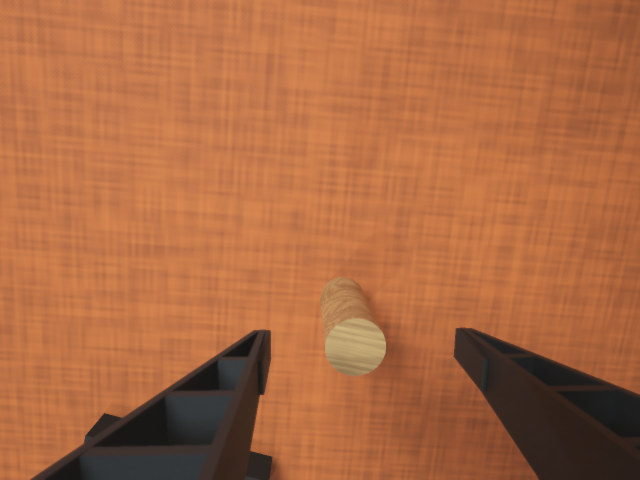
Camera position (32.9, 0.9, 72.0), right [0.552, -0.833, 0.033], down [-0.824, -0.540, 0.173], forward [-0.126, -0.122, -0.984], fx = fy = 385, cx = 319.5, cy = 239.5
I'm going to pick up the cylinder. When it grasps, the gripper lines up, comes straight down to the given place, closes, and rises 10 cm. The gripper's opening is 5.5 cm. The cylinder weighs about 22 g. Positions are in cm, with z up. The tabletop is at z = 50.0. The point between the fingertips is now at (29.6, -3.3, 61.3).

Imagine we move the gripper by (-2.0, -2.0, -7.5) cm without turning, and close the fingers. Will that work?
Yes.

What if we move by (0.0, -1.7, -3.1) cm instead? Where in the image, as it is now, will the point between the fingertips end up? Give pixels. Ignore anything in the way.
(387, 329)

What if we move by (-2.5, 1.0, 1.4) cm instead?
(287, 421)

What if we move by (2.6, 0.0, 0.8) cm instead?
(422, 279)
